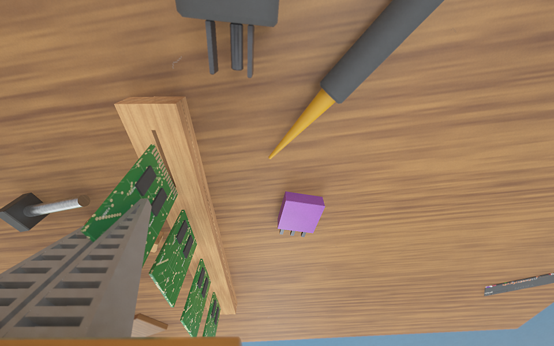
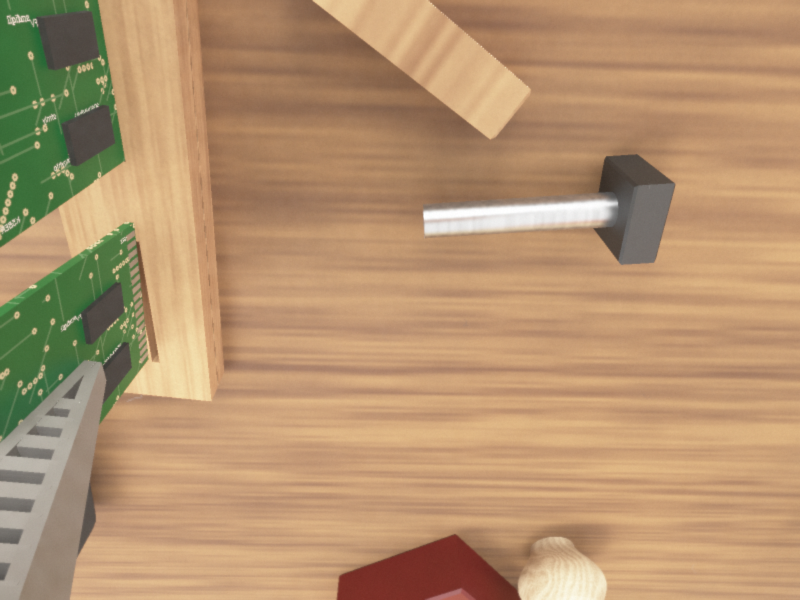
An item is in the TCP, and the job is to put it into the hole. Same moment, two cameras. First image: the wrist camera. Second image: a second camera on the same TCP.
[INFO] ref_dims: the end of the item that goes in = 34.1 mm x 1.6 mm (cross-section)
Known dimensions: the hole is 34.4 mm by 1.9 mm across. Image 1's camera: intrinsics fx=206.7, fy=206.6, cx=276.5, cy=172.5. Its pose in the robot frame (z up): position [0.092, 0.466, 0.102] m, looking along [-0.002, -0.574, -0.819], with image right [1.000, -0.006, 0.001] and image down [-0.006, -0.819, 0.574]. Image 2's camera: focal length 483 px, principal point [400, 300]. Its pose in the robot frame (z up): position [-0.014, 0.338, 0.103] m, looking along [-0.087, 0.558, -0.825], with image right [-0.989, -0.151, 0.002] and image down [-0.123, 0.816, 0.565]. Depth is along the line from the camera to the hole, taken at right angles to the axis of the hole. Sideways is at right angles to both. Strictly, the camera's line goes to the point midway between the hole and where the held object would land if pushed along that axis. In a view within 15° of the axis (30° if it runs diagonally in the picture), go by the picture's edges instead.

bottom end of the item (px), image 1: [166, 171]
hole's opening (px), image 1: [165, 161]
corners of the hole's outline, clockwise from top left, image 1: [151, 129], [155, 129], [176, 187], [173, 187]
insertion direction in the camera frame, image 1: [0.00, -0.57, 0.82]
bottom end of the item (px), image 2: [138, 295]
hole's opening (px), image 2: [146, 306]
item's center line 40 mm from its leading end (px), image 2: [16, 418]
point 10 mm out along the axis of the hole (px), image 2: [126, 333]
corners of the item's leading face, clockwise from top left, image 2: [126, 221], [134, 222], [149, 358], [142, 357]
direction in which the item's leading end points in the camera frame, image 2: [-0.03, -0.47, 0.88]
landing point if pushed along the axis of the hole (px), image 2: [142, 289]
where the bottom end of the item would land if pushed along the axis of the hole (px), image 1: [168, 169]

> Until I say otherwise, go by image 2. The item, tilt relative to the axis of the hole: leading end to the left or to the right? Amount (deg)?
right, 3 deg

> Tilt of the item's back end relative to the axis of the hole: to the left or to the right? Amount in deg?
left, 3 deg

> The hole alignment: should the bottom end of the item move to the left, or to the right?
right

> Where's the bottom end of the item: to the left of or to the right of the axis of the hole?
left

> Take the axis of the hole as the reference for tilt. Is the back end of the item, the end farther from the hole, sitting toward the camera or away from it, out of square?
Toward the camera

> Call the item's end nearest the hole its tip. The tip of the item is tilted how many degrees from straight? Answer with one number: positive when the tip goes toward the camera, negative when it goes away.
-6°

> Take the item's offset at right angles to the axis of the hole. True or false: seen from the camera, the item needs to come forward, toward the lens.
False

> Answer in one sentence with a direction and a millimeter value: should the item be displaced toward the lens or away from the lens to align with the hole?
It should be displaced 3.9 mm away from the lens.

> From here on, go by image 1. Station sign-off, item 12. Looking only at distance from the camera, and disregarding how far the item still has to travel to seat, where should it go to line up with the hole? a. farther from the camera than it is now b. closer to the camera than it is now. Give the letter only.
b
